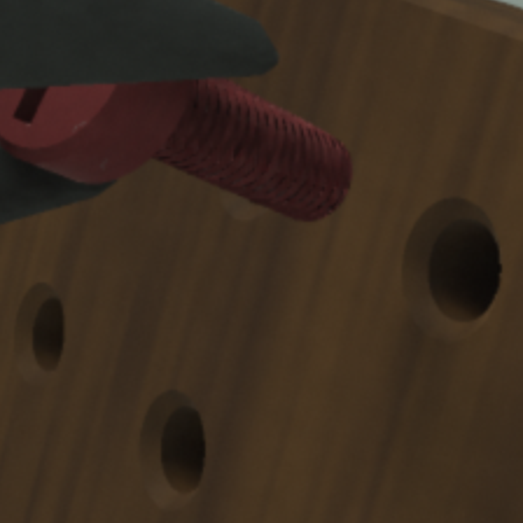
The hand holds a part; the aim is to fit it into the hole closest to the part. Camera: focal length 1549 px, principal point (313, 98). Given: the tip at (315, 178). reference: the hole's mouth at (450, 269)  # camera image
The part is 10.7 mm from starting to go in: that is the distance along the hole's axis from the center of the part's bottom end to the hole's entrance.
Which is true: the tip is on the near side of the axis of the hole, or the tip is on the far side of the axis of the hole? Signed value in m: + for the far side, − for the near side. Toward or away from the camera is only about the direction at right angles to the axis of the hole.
+0.0063
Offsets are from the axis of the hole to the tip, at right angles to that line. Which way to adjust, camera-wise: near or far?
Near.
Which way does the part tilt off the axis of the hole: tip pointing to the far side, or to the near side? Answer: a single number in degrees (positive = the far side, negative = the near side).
+16
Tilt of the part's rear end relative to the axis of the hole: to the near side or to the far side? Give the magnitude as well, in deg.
near side, 16°
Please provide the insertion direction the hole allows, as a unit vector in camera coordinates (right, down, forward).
[0.78, 0.13, 0.62]
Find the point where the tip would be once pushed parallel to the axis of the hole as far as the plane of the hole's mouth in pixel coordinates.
(408, 190)
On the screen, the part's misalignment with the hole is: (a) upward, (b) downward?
(a) upward
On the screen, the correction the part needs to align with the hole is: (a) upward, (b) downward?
(b) downward
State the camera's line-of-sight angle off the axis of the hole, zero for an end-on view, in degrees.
46°
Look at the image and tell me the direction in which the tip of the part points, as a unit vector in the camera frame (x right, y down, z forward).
[0.55, 0.30, 0.78]
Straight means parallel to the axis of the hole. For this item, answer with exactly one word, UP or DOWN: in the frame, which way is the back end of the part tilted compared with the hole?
UP
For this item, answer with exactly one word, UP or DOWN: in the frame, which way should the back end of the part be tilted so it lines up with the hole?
DOWN
